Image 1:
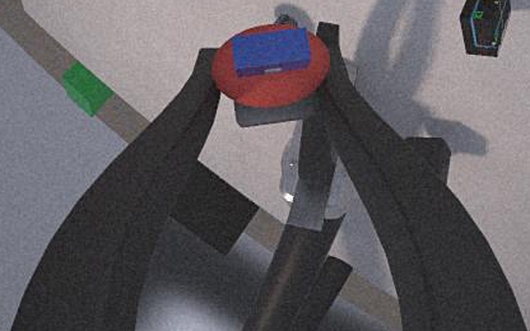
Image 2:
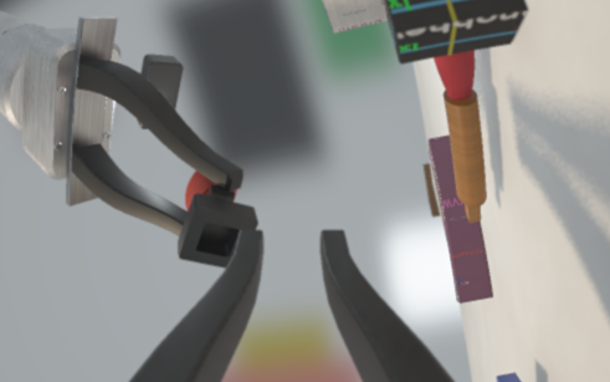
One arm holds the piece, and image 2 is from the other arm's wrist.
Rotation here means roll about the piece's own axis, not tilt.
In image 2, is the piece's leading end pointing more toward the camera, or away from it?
toward

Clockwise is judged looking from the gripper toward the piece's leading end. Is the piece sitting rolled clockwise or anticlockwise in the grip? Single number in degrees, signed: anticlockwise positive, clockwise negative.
8
